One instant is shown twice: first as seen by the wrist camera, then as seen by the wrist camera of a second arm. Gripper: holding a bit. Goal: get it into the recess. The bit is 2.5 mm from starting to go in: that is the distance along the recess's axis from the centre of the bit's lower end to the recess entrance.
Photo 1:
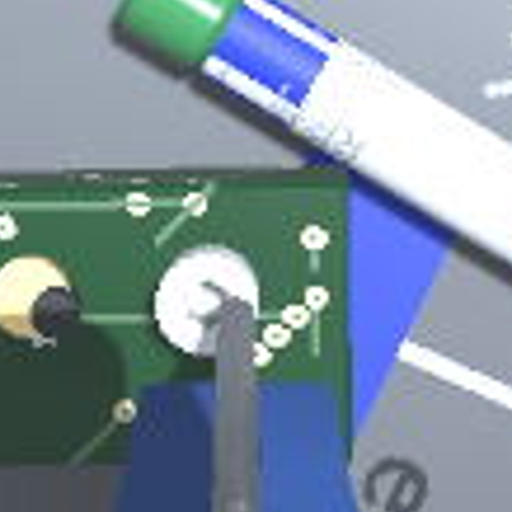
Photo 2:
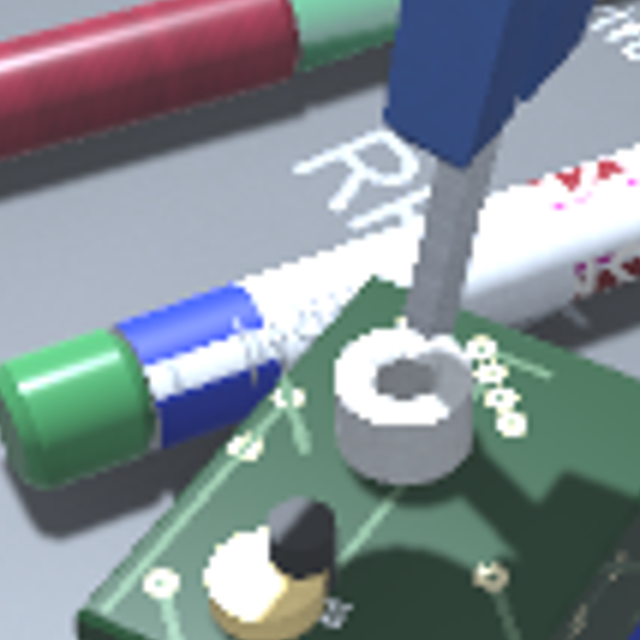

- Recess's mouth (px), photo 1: [207, 305]
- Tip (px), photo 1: [236, 314]
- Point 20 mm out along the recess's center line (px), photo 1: [196, 363]
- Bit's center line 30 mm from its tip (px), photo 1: [236, 492]
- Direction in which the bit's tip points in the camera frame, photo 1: [0.03, -0.35, 0.94]
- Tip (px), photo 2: [428, 322]
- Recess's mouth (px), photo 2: [404, 375]
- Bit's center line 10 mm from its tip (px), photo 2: [455, 204]
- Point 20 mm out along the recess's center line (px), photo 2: [402, 111]
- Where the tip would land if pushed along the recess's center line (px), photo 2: [428, 352]
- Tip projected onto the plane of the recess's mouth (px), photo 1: [237, 307]

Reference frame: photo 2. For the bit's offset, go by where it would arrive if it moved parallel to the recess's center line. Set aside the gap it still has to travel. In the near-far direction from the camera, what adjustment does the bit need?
Move it nearer the camera.

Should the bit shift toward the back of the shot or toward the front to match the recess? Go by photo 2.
Toward the front

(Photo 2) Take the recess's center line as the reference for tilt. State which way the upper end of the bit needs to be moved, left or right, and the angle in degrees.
Left, 9 degrees

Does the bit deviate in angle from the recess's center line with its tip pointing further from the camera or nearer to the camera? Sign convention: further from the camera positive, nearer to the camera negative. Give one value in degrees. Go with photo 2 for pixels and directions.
4

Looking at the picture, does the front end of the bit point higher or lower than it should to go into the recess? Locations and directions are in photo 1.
higher
